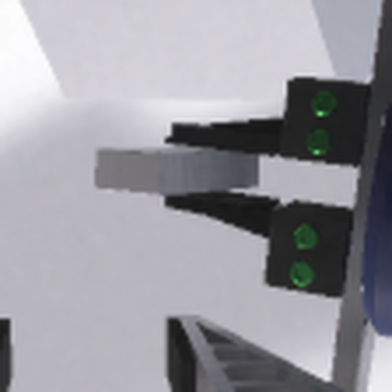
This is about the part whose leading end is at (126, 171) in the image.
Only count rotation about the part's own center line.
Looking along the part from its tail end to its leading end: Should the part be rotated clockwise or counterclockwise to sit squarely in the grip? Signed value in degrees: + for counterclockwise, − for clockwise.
5
